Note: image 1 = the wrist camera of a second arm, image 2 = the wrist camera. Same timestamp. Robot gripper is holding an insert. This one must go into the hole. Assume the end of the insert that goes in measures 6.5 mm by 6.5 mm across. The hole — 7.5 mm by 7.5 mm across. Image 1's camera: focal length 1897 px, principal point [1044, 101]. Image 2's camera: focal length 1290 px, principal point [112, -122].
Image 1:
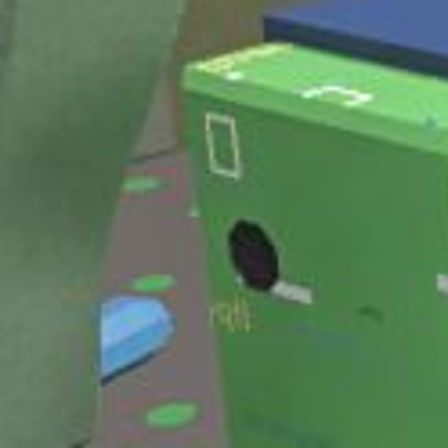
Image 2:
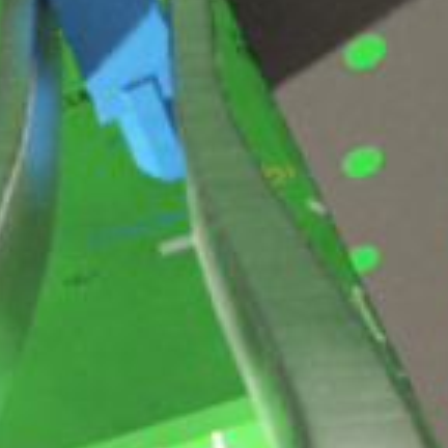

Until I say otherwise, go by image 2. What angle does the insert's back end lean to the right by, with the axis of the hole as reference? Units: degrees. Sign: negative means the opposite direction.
-6.5
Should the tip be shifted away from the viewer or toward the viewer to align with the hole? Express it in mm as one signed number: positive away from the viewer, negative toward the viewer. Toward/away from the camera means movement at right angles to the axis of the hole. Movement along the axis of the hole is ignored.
0.6
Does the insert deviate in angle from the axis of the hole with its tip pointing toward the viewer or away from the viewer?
Toward
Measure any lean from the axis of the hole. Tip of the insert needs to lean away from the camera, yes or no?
Yes
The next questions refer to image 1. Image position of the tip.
[154, 318]
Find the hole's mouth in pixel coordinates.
[253, 256]
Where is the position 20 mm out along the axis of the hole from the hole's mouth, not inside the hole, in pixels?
[81, 321]
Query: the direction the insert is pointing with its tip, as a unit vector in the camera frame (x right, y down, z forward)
[0.42, -0.31, 0.85]
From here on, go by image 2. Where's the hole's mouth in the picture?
[243, 245]
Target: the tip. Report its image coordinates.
[172, 162]
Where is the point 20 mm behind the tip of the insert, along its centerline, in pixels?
[113, 21]
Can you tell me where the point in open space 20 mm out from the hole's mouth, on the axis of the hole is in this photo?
[216, 118]
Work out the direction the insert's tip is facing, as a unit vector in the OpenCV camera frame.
[0.30, 0.79, 0.53]
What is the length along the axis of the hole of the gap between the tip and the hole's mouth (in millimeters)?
15.8 mm
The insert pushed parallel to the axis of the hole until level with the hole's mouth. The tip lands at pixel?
[195, 260]
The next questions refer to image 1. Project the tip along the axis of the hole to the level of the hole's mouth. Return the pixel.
[287, 267]
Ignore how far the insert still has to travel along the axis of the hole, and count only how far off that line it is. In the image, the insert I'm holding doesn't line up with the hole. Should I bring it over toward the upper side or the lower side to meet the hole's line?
upper
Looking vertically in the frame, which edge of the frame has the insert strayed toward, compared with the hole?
The bottom edge
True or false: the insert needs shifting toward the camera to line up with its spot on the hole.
False
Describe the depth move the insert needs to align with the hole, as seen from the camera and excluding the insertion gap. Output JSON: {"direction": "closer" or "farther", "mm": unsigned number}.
{"direction": "farther", "mm": 5.0}
